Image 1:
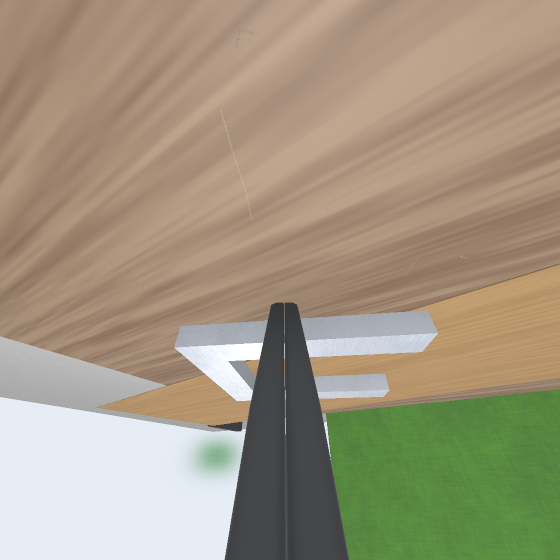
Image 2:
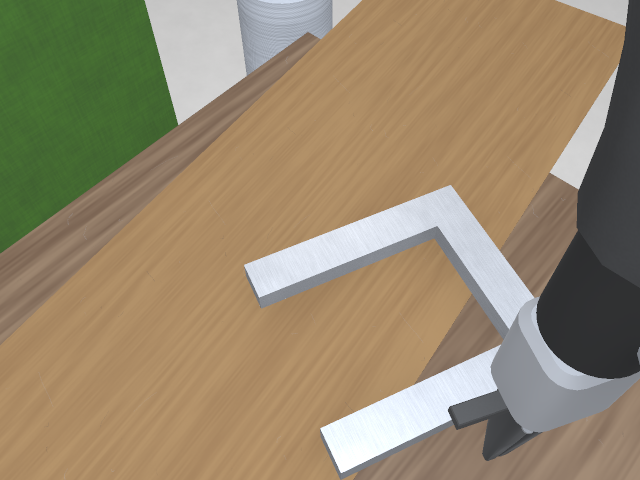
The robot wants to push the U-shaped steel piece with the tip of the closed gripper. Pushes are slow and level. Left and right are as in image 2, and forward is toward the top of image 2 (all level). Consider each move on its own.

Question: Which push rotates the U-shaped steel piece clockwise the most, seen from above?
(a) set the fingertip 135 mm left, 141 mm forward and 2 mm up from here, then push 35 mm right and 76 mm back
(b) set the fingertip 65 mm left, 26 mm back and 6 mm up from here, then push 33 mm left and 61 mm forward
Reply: (b)

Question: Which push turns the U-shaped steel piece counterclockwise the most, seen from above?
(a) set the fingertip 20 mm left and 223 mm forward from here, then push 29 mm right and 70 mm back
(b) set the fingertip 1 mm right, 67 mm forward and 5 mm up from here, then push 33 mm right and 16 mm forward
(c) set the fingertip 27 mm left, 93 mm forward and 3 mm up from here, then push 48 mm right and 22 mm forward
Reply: (b)

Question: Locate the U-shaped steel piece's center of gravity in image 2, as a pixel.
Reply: [422, 306]

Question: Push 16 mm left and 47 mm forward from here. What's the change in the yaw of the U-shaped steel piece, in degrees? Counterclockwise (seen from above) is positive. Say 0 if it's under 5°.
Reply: 0

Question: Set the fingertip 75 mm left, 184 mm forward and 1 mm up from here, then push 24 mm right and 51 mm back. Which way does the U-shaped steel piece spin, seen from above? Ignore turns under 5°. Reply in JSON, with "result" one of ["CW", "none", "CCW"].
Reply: {"result": "none"}

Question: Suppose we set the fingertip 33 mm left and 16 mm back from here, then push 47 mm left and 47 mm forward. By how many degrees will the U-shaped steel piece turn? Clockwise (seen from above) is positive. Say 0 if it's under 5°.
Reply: 18

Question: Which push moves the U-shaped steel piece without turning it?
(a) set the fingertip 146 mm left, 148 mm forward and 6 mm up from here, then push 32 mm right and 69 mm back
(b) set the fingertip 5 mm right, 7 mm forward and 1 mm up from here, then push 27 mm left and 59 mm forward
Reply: (b)

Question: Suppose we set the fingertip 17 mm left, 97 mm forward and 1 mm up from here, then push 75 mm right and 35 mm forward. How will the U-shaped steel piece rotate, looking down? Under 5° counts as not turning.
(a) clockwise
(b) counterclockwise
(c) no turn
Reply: c

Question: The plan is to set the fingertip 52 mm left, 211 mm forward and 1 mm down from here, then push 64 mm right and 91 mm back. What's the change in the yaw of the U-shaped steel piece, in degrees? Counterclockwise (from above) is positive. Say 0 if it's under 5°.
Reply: -22

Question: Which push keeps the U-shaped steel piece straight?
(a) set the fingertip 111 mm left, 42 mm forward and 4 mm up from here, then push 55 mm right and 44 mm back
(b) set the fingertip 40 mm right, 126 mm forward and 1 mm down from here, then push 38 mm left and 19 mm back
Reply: (b)
